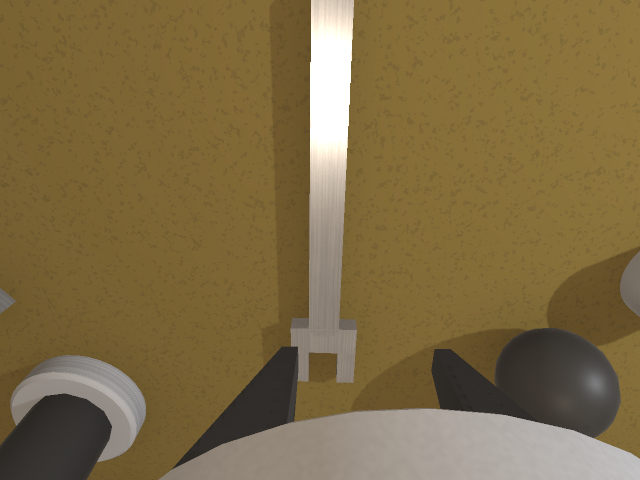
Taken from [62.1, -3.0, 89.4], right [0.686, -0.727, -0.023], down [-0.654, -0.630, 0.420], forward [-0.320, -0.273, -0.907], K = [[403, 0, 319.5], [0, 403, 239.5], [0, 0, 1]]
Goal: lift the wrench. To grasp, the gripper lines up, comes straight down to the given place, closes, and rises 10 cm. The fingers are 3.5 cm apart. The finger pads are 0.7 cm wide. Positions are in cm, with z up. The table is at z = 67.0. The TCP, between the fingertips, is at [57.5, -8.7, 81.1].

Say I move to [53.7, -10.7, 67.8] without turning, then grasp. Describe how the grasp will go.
It's held firmly, and lifts cleanly.

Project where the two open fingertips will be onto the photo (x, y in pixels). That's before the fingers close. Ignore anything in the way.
[297, 260] and [355, 261]

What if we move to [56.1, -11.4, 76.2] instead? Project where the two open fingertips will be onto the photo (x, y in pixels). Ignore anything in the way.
[334, 330] and [421, 332]

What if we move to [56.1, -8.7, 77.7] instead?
[278, 312] and [379, 314]

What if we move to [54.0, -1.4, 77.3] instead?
[67, 214] and [173, 215]

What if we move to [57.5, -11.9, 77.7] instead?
[371, 343] and [470, 344]

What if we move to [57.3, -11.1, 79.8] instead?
[355, 374] and [469, 376]

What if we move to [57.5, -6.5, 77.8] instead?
[256, 250] and [365, 252]

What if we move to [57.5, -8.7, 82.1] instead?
[294, 385] and [441, 387]

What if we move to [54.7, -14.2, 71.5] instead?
[351, 321] and [416, 322]
